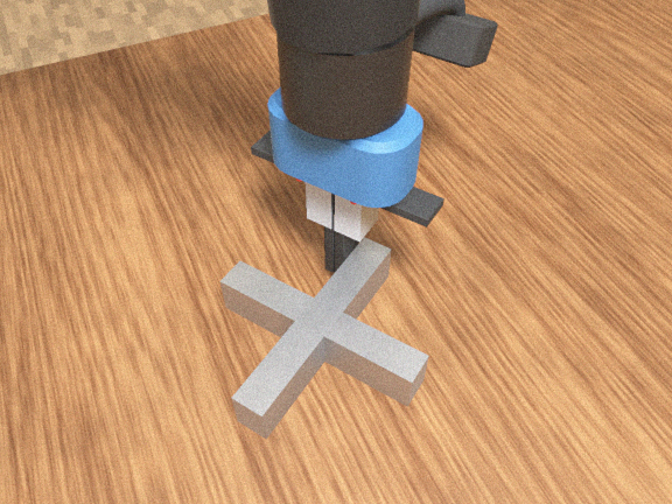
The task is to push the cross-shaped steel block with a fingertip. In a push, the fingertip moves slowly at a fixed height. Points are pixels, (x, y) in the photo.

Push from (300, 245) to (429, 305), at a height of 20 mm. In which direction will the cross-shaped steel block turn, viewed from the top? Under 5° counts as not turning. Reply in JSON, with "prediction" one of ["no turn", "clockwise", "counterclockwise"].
{"prediction": "clockwise"}
